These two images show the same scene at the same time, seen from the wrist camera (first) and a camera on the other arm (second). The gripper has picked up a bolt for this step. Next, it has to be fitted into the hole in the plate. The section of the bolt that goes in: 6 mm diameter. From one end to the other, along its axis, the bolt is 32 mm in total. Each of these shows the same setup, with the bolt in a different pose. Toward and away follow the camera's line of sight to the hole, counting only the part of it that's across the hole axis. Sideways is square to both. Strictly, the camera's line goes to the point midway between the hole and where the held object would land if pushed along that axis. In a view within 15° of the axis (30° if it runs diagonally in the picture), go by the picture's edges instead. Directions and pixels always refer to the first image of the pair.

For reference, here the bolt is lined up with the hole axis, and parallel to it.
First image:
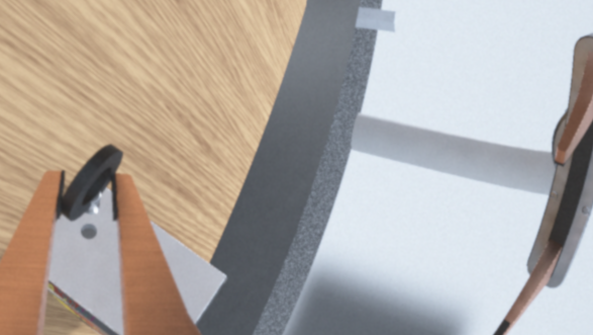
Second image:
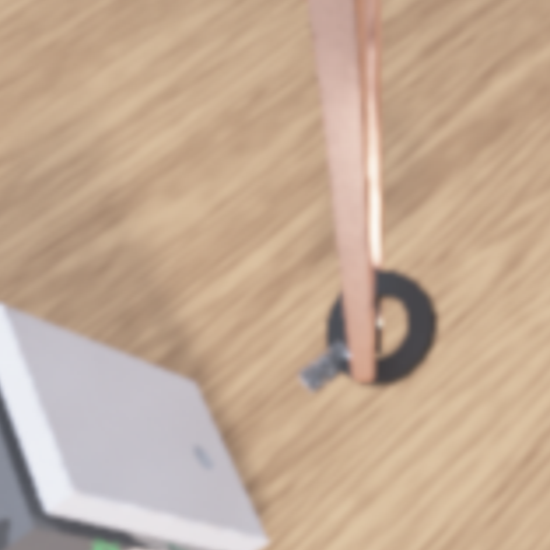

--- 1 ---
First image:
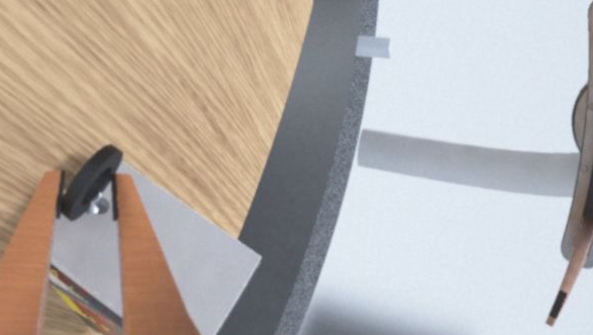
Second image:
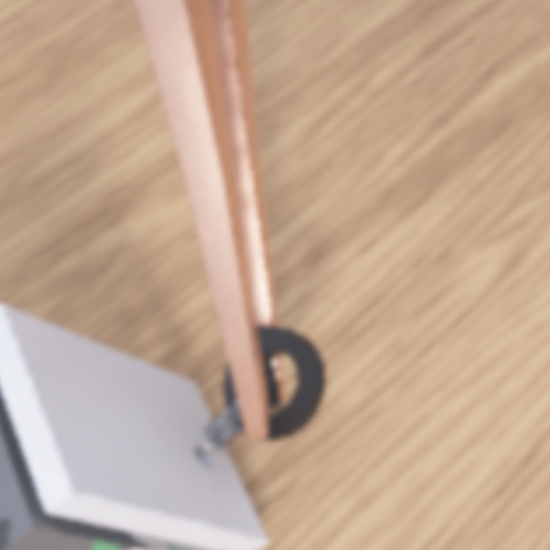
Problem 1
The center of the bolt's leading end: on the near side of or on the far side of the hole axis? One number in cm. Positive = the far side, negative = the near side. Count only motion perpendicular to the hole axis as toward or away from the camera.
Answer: -0.2
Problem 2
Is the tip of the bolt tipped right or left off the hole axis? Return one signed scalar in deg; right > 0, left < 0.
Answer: 0
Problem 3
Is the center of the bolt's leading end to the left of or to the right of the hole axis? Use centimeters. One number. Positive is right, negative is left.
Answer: -0.3
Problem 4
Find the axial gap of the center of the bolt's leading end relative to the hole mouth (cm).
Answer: 0.2 cm

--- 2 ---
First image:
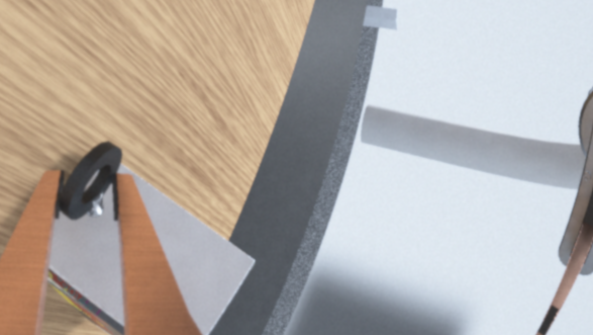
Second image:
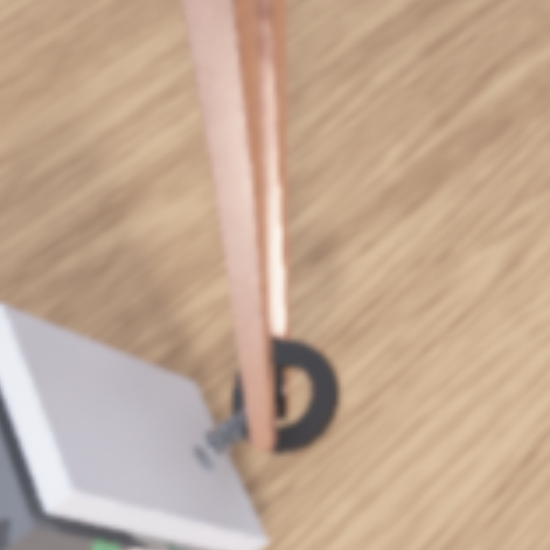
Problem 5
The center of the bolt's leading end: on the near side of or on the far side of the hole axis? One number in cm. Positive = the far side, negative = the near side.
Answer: -0.1
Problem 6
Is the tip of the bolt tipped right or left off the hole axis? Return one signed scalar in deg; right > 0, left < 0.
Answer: 4
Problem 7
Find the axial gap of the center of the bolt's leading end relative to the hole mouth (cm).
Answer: 0.3 cm

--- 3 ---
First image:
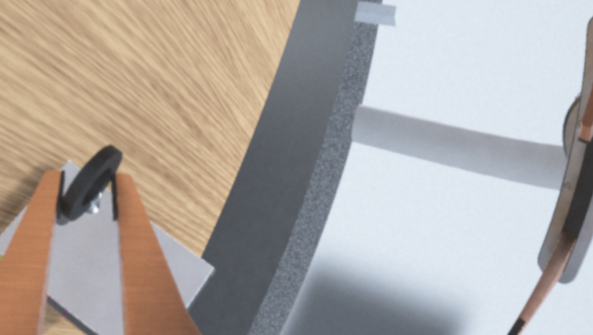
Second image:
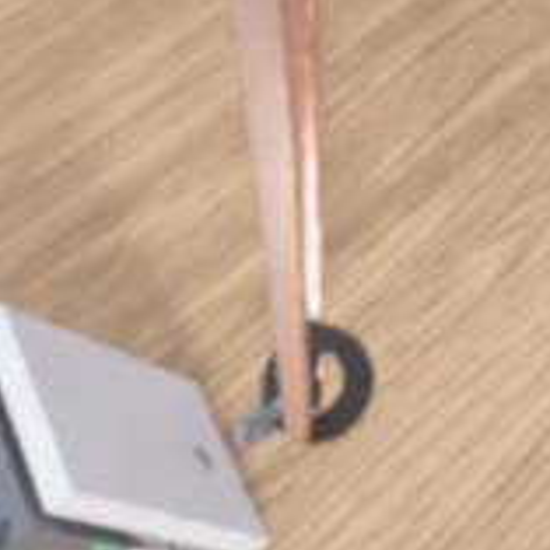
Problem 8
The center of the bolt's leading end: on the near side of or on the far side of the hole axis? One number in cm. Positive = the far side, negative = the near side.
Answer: -0.1
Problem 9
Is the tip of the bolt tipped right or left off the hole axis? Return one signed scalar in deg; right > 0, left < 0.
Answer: 0
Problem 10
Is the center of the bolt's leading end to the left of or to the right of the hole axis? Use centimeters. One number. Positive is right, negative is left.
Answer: 1.0
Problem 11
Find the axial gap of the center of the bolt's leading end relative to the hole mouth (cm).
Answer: 1.4 cm

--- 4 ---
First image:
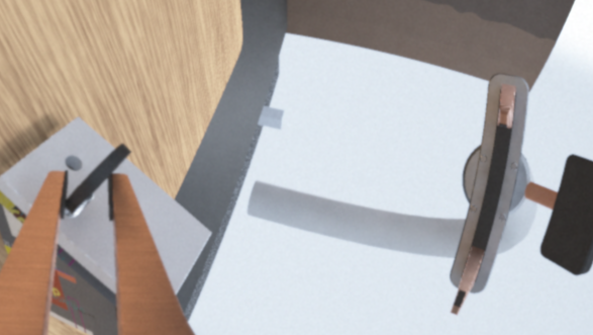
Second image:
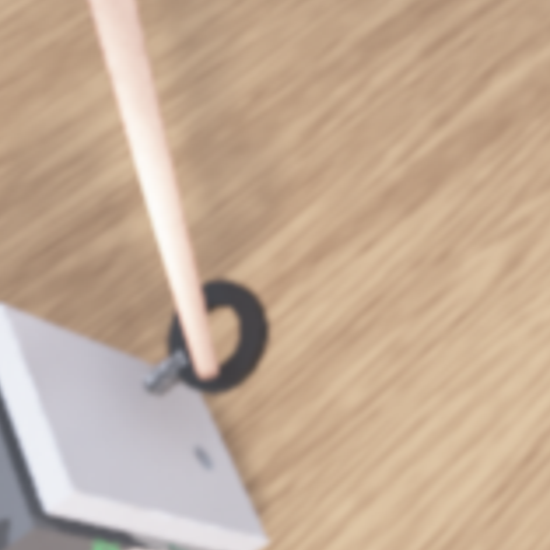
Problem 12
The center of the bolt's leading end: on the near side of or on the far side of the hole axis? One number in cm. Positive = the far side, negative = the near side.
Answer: -1.7
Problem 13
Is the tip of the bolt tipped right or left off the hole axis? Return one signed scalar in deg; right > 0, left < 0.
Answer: -4
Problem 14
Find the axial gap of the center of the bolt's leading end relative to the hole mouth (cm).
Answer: 0.0 cm
